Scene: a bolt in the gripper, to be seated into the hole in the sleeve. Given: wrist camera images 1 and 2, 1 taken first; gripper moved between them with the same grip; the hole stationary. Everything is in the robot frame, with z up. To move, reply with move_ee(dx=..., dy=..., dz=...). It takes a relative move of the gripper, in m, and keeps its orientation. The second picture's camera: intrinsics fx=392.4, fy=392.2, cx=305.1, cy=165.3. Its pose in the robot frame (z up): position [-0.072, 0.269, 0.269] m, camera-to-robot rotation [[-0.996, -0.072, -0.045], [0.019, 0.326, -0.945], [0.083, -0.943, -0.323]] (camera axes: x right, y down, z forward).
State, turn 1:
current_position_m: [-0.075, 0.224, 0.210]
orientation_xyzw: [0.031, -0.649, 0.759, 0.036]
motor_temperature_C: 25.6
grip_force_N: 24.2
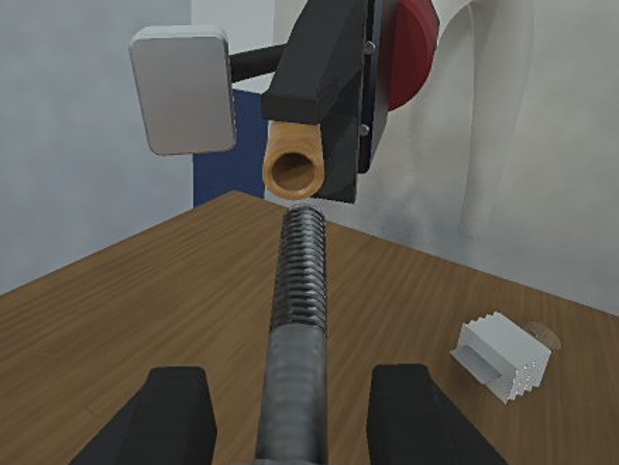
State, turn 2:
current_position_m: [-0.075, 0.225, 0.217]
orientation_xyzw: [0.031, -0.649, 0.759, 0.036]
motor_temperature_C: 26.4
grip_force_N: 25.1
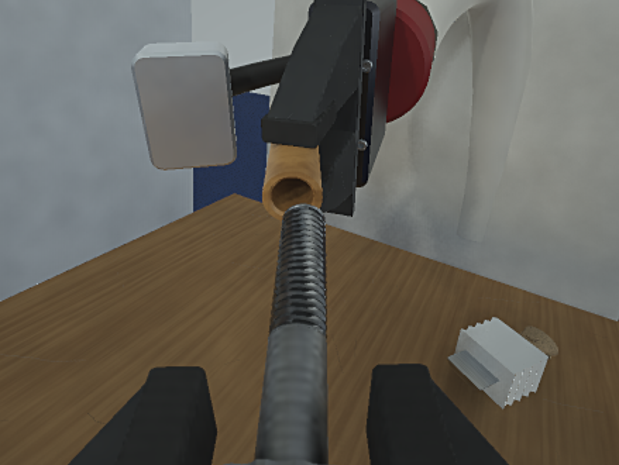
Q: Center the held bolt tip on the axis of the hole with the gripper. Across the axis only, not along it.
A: move_ee(dx=0.003, dy=0.000, dz=-0.002)
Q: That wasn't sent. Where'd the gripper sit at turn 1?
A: [-0.075, 0.224, 0.210]
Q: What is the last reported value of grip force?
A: 25.1 N
